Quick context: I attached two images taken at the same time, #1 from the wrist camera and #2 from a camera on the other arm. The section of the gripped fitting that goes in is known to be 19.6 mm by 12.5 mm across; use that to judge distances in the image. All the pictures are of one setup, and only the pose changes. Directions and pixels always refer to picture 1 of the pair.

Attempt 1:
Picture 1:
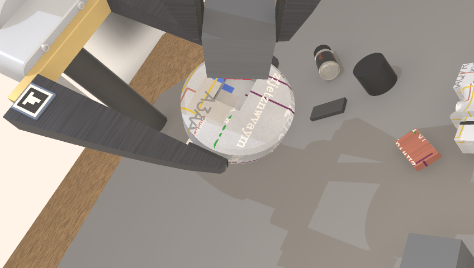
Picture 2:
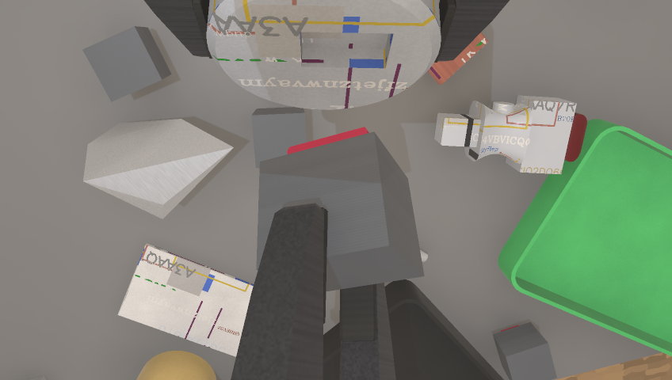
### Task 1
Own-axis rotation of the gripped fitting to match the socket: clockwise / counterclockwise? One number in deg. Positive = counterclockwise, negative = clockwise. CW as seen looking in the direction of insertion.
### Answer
-24
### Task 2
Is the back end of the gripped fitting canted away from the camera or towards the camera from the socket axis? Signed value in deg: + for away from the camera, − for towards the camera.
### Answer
+6
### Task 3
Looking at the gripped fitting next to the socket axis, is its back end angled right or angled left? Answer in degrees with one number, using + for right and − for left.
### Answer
-4
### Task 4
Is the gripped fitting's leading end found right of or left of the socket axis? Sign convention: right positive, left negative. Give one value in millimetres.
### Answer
-0.5

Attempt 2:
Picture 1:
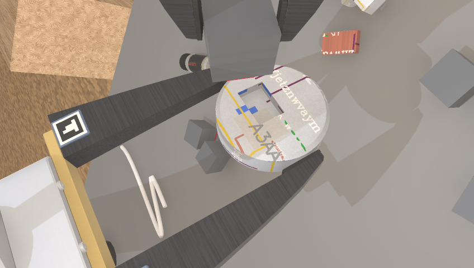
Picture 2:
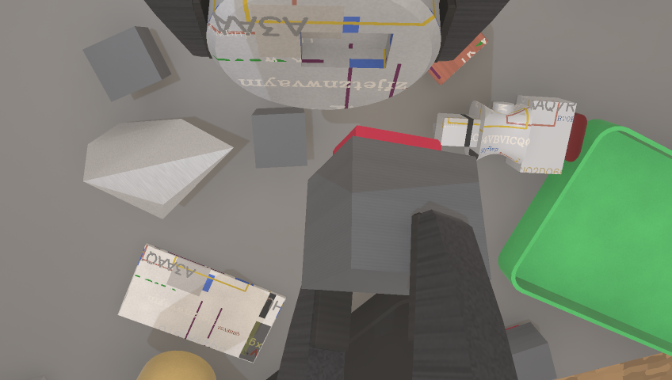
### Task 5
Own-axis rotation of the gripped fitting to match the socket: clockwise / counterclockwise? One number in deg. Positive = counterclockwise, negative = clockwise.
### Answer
+20
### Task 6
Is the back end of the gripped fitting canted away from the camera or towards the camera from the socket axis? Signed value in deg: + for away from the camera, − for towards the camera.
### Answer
0
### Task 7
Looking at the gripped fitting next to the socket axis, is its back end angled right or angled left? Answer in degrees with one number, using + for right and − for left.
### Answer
0
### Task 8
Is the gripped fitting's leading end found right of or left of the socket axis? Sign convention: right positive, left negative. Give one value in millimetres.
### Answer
-13.0

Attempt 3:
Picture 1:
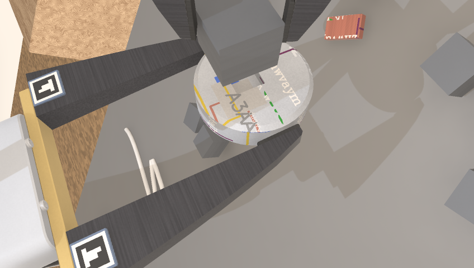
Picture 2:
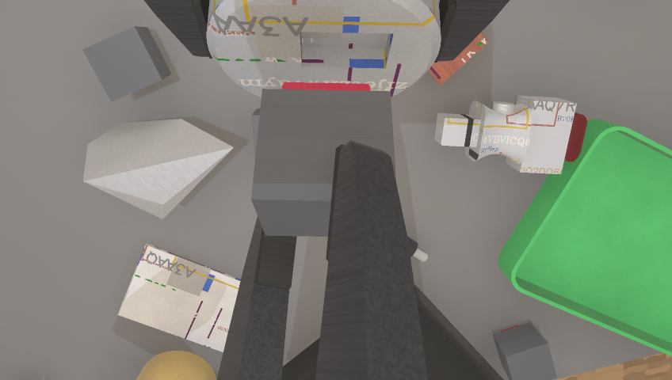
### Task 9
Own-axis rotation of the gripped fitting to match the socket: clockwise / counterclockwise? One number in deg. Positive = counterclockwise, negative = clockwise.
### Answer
0
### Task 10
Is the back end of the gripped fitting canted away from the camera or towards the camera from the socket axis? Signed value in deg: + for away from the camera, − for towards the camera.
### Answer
-1
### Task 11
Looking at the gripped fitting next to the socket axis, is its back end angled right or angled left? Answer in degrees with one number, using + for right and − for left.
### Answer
-1
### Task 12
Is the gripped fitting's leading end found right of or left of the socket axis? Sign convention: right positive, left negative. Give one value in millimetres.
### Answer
-2.1
